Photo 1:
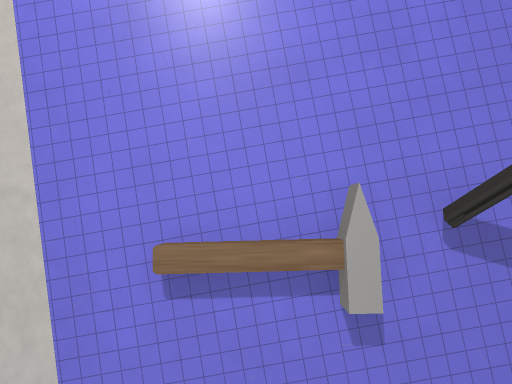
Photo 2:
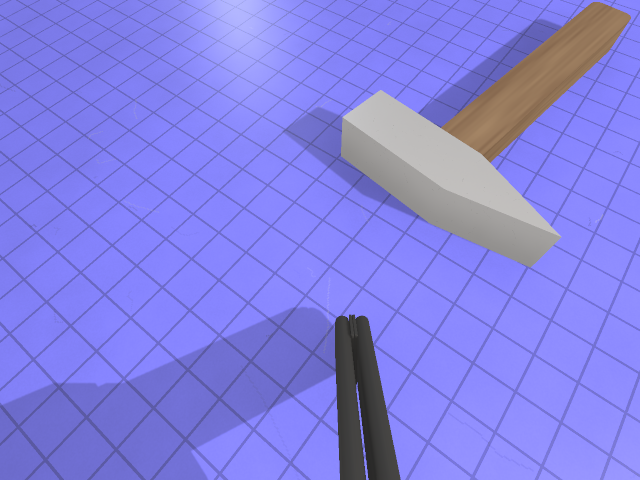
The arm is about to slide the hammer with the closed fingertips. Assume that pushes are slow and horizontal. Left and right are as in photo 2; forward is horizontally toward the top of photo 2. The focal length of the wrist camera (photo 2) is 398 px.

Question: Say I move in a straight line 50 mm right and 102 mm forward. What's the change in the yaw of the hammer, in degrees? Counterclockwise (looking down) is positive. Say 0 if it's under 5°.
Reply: 0

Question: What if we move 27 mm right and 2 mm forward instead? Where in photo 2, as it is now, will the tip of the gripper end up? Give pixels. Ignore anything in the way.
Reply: (417, 334)
